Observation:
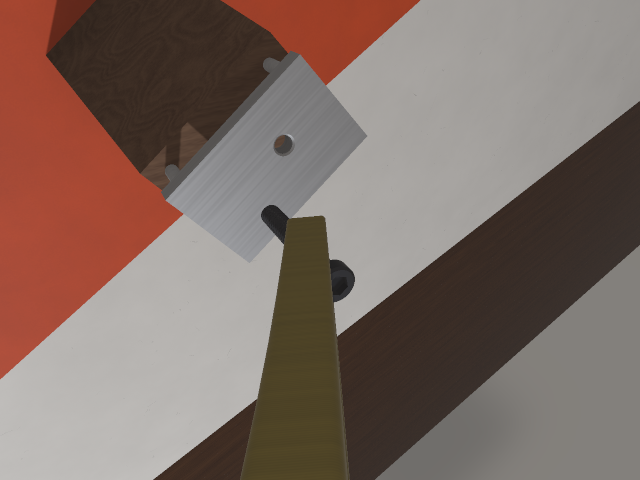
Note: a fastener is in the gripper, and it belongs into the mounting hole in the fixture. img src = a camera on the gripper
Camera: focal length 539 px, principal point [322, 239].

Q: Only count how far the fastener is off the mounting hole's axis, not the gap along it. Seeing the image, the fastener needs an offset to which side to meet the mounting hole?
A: The right
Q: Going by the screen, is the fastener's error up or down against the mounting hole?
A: The error is down on the screen.
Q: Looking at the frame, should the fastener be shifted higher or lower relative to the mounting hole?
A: Higher
